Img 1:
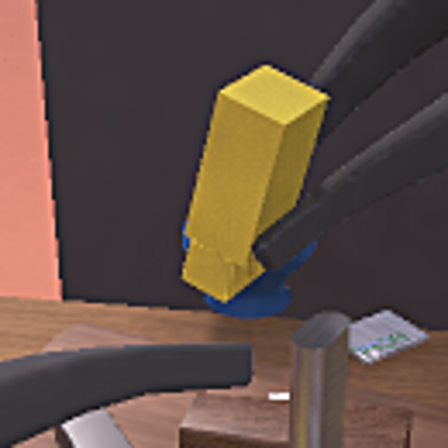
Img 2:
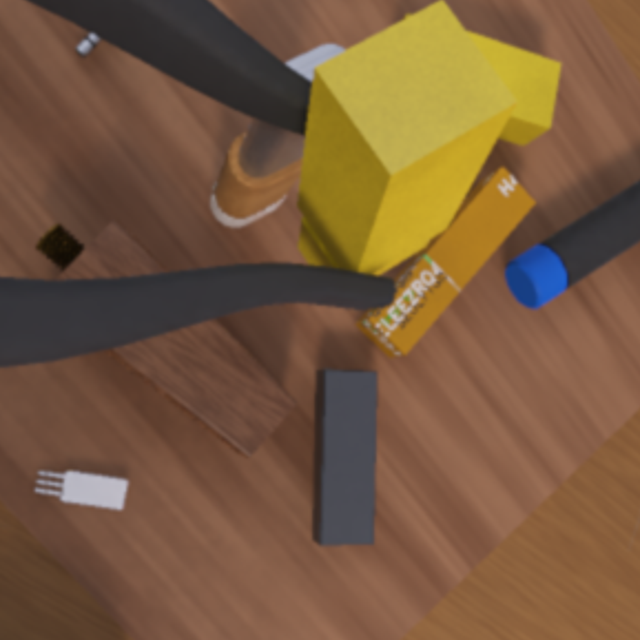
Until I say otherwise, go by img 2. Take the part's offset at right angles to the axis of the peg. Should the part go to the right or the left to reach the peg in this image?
The left
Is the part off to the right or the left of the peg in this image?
The right
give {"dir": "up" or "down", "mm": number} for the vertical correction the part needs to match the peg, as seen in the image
{"dir": "up", "mm": 33}
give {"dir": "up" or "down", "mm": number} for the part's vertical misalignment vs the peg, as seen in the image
{"dir": "down", "mm": 33}
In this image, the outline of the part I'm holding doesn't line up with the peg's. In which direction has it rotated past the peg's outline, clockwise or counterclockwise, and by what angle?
Counterclockwise, 2°.
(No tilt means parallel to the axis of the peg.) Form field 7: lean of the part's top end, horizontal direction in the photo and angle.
Left, 8°
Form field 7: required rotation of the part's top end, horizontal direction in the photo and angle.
Right, 8°
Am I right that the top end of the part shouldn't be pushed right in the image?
No
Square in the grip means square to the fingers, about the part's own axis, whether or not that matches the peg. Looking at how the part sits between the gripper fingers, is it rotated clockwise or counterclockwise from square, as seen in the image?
Counterclockwise
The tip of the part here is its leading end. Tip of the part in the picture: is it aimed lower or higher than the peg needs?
lower
